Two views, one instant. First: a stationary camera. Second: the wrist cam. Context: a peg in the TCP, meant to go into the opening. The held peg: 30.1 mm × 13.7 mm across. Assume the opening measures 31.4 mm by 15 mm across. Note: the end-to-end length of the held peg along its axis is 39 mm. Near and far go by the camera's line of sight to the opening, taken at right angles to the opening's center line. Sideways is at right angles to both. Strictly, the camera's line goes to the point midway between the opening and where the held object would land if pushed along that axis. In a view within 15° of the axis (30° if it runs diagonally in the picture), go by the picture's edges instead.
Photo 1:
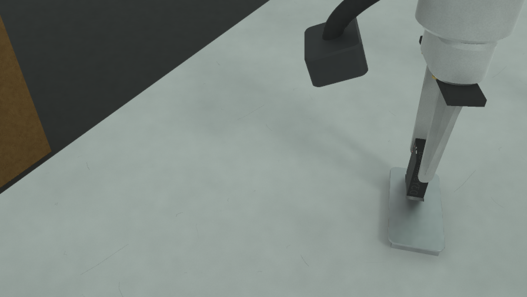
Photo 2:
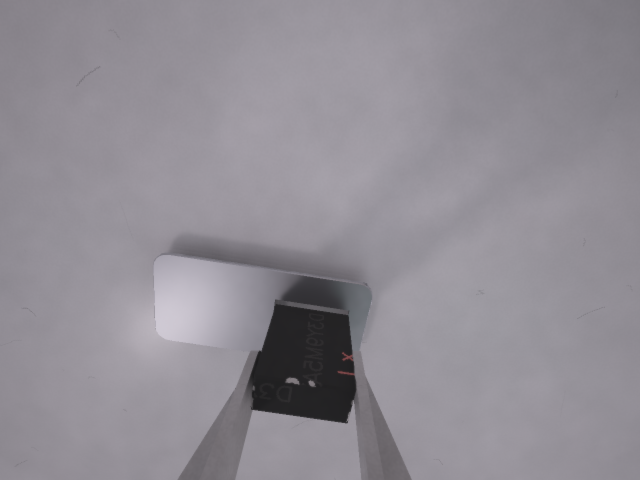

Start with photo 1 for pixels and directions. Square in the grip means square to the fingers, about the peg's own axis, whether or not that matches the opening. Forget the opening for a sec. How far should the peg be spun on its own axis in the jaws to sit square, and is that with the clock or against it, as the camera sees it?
10 degrees against the clock

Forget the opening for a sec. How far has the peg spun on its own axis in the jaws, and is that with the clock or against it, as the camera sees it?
10 degrees with the clock

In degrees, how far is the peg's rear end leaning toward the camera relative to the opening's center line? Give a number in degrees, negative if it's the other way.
0
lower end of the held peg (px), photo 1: (414, 185)
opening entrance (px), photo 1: (414, 187)
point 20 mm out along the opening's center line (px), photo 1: (419, 170)
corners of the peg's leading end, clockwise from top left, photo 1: (406, 173), (421, 175), (422, 198), (407, 195)
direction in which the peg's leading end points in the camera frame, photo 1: [0.00, 0.76, 0.65]
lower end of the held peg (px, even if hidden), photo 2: (310, 322)
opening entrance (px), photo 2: (309, 320)
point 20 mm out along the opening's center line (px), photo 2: (306, 352)
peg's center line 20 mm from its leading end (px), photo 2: (306, 356)
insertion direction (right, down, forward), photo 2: [0.02, -0.34, 0.94]
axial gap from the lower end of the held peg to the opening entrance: 0.0022 m
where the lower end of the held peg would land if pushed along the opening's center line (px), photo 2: (310, 319)
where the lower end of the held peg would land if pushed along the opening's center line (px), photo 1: (413, 187)

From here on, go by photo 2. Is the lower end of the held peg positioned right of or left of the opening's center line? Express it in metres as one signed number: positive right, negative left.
0.0002
